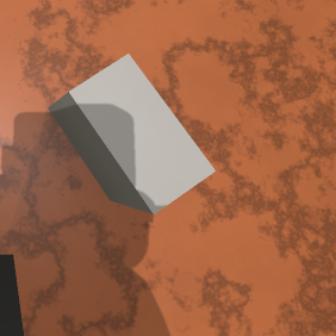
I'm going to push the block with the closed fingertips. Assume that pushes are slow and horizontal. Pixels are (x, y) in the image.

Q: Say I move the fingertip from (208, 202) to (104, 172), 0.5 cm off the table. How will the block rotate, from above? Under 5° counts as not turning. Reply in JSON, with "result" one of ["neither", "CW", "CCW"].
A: {"result": "CW"}

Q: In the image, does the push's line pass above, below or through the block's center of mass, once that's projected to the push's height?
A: Below it

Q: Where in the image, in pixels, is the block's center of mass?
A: (118, 134)
